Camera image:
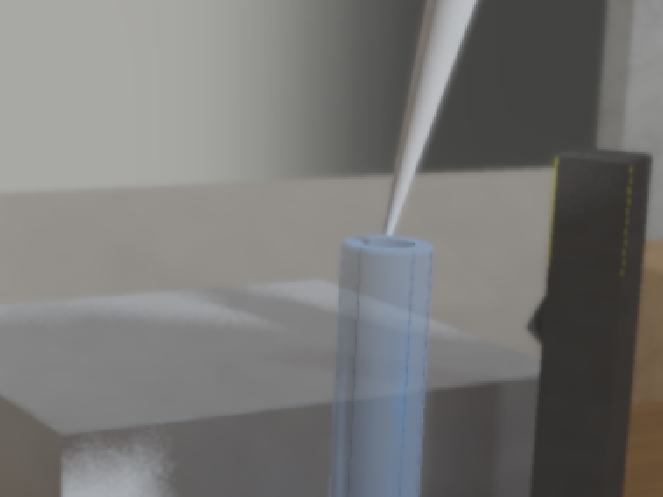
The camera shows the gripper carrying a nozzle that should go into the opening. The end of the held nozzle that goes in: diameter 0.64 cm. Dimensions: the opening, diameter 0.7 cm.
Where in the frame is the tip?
x=387, y=233
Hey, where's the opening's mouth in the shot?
x=387, y=242
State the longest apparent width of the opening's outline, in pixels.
54
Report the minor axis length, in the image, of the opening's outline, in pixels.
10
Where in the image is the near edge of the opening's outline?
x=387, y=247
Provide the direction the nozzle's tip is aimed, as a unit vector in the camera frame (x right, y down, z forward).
[-0.23, 0.91, 0.35]
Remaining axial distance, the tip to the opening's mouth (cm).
0.14 cm
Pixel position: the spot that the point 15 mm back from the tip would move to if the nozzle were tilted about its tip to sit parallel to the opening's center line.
x=393, y=115
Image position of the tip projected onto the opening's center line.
x=387, y=232
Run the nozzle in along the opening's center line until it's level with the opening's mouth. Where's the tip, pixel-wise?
x=386, y=243
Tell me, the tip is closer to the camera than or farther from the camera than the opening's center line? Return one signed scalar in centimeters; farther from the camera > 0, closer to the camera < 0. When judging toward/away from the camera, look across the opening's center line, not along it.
-0.06
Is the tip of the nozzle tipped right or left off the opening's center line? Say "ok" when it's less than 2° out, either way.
Left
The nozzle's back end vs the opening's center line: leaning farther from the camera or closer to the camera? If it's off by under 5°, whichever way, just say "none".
Closer
